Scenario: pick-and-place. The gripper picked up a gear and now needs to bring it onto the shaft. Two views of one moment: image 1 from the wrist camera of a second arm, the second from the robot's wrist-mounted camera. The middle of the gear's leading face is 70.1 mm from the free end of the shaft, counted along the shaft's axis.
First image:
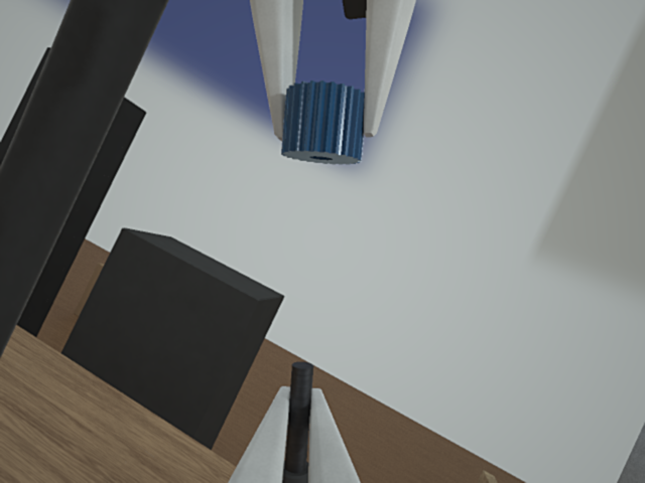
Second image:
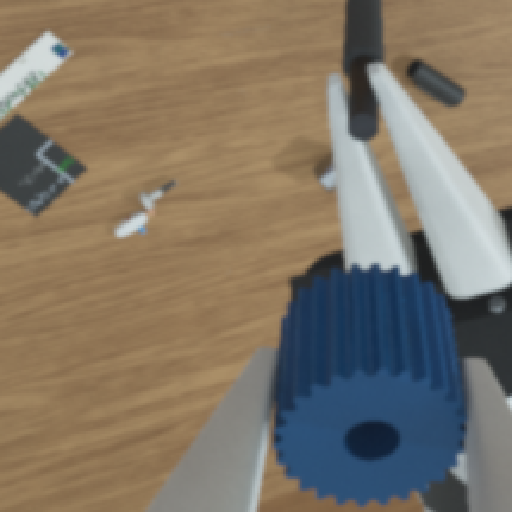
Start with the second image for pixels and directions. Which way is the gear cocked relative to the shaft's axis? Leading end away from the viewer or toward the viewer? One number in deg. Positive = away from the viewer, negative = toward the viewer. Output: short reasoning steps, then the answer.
Leading end at [366, 329]
20 mm back along its center line: [371, 434]
If it were straight, that would be at [366, 427]
The difference has a component of 7.3 px away from the viewer
At about 5.44 px/mm, that's 7.3 / 5.44 = 1.3 mm
Its back end leans asin(1.3 / 20) = 4° that way, so its leading end points toward the viewer
=> -4

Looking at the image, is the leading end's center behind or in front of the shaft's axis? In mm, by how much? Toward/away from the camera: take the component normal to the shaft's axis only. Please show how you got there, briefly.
The second image: leading end at [366, 329], shaft at [363, 127]
The first image: leading end at [321, 158], shaft at [302, 365]
Let g be the gap along the axis, d the offset away from the second image's camera, and s the offset to the right in the second image
s ≈ 0.8 mm
In the second image it looks 32.1 mm out along the axis: 0.47 g + 0.88 d = 32.1
In the first image it looks 67.0 mm out along the axis: 0.95 g - 0.29 d - 0.08 s = 67.0
Solving: g = 70.3 mm, d = -1.1 mm
=> in front, 1.1 mm

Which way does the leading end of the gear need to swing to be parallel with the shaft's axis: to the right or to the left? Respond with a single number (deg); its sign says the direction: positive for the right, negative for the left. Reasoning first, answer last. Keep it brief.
Leading end at [366, 329]
20 mm back along its center line: [371, 434]
If it were straight, that would be at [366, 427]
The difference has a component of 5.3 px to the right
At about 7.2 px/mm, that's 5.3 / 7.2 = 0.7 mm
Its back end leans asin(0.7 / 20) = 2° that way, so its leading end points to the left
=> 2
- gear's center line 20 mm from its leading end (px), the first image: [326, 98]
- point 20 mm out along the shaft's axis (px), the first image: [307, 305]
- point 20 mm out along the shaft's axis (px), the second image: [362, 172]
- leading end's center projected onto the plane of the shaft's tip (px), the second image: [366, 123]
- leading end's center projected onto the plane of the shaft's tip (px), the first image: [306, 364]
